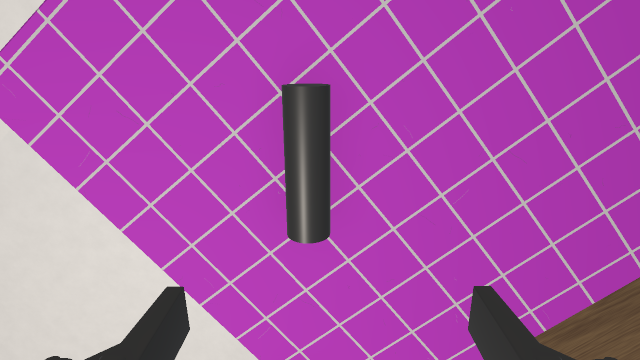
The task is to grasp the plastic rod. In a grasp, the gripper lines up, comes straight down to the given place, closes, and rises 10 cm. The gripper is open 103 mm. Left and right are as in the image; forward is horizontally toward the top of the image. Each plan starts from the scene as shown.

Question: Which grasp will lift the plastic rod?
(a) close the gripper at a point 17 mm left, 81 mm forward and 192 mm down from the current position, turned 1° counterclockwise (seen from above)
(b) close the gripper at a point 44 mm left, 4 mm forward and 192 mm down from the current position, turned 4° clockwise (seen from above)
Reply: (b)

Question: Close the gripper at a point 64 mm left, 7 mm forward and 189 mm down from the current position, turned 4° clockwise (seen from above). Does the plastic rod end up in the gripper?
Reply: No

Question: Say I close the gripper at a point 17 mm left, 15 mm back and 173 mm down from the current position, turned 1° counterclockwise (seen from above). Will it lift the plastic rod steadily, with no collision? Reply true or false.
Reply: false

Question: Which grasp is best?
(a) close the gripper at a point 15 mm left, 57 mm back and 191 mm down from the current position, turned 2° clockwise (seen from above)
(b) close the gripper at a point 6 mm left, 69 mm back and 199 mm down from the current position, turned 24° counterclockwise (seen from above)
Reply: (a)

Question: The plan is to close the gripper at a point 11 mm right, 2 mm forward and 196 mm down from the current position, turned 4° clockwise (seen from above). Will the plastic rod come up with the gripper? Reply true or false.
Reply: true

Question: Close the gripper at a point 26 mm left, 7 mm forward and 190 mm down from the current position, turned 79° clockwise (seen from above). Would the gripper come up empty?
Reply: Yes
